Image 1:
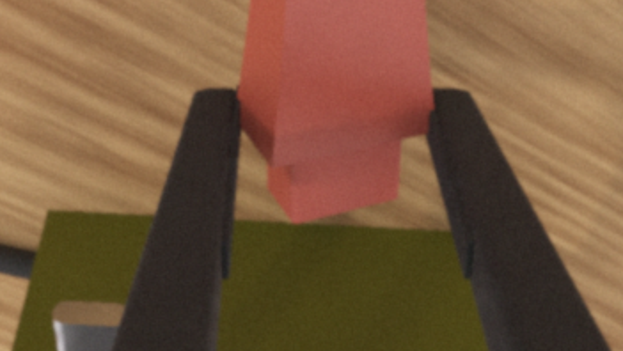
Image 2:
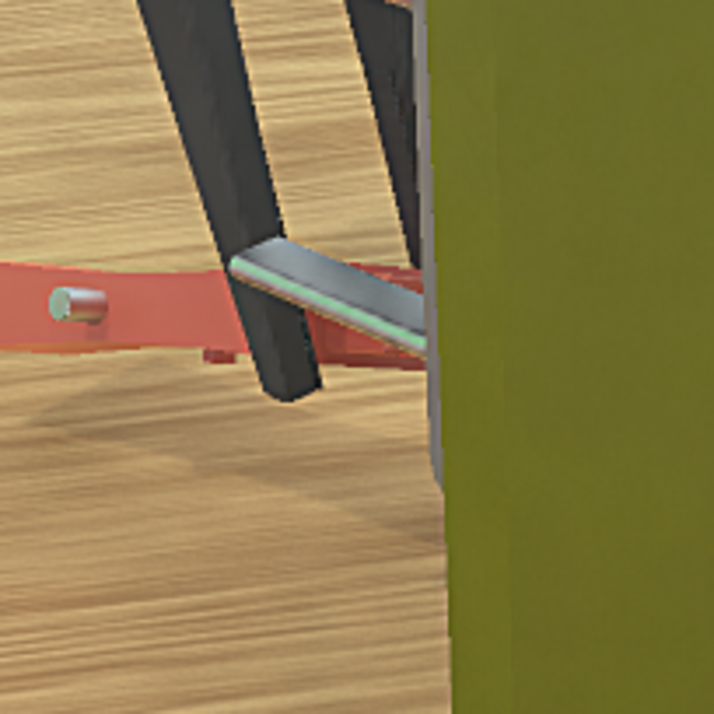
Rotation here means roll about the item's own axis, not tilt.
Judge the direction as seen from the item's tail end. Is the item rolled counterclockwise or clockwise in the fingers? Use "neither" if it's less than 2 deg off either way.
Counterclockwise

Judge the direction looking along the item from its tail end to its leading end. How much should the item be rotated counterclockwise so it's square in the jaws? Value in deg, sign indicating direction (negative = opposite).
-23
